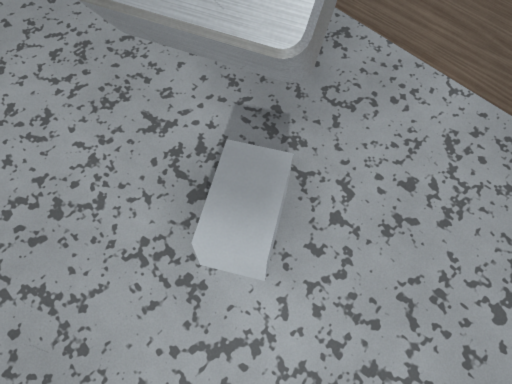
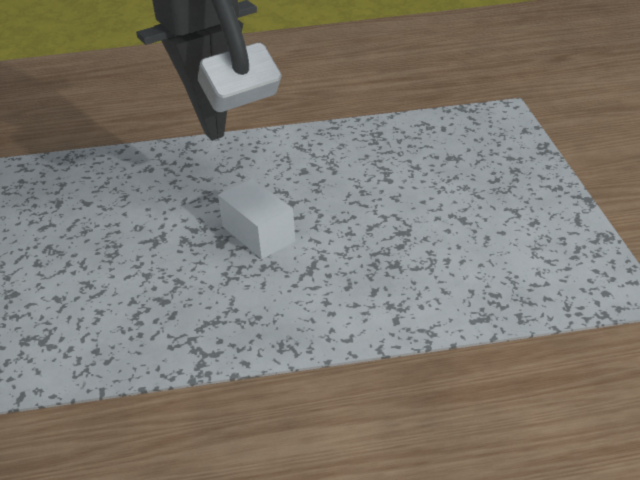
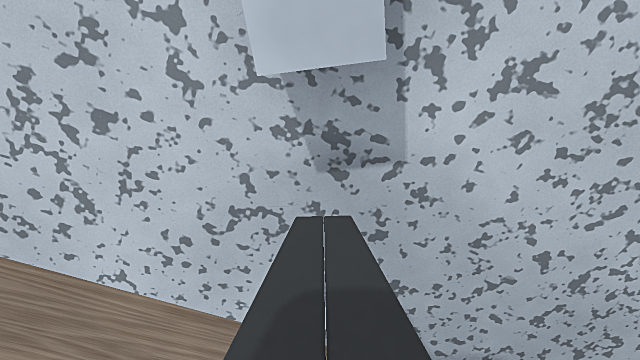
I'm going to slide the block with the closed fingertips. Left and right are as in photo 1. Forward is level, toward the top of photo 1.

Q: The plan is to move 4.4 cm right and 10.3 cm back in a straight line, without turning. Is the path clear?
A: Yes.
